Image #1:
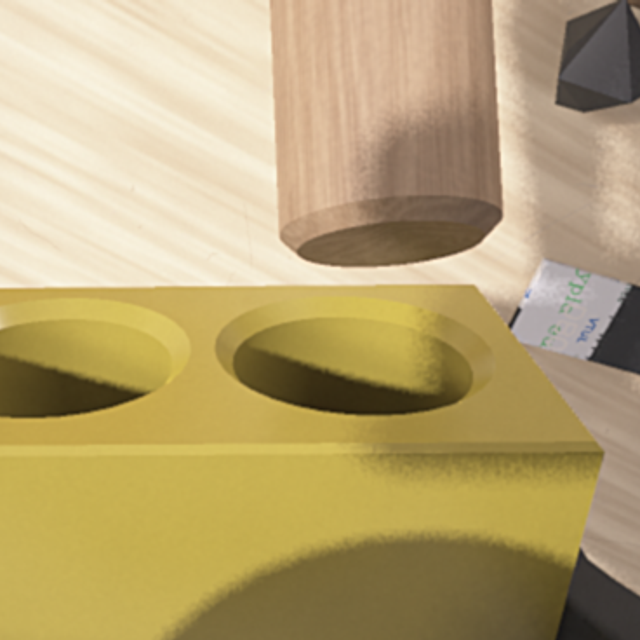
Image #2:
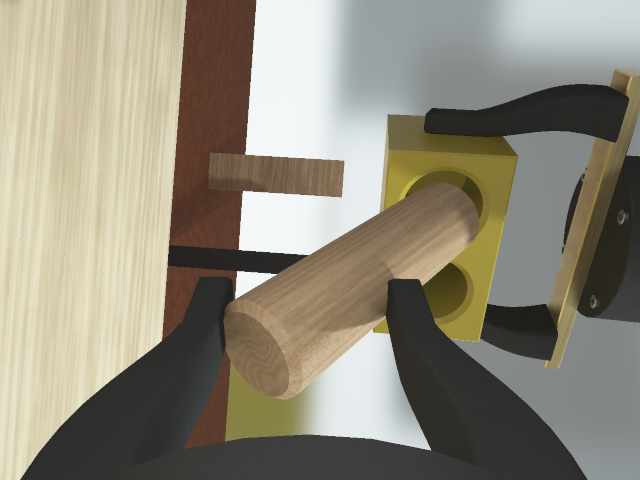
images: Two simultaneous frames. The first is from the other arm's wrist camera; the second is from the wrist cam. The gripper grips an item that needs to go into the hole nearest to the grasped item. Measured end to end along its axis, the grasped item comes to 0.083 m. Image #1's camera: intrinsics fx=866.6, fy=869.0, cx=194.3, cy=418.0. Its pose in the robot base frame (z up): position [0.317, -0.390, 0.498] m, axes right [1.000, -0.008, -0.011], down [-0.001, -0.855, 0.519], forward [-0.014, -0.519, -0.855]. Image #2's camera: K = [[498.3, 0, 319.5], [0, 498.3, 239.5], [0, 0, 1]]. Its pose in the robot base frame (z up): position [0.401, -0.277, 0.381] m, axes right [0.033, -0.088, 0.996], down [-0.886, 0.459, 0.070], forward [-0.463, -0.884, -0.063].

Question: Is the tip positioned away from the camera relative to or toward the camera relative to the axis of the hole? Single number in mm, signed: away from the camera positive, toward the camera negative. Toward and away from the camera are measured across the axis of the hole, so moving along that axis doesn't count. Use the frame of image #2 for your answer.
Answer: -3.0

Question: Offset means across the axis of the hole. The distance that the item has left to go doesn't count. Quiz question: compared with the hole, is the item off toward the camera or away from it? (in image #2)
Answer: Toward it

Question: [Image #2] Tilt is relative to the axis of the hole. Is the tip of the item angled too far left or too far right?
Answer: Too far right

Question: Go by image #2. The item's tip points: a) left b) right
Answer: b
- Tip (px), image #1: (388, 246)
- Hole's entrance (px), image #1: (352, 347)
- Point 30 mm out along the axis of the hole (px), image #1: (378, 57)
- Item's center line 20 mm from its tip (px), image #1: (380, 60)
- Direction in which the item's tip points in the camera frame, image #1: [0.03, 1.00, -0.06]
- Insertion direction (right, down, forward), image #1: [0.01, 0.87, 0.50]
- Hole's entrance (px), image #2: (443, 209)
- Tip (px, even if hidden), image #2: (446, 215)
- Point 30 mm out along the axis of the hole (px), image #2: (454, 252)
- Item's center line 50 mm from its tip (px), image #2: (351, 283)
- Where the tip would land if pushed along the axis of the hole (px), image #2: (442, 201)
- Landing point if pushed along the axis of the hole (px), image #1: (378, 345)
